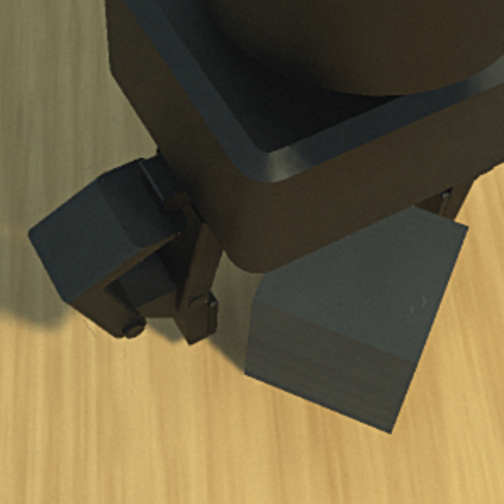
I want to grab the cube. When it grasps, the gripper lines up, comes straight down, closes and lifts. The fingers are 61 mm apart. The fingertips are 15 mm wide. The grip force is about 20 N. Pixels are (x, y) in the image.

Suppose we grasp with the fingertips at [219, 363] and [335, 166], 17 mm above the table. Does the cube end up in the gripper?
Yes.
